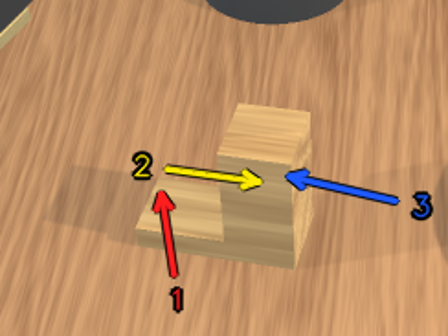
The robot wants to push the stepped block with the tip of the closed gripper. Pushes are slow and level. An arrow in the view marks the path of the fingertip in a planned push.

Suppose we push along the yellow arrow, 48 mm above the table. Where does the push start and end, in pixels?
From (167, 169) to (258, 181)

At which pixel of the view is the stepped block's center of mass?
(252, 193)

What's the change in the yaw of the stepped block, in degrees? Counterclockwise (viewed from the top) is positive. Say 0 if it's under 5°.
35
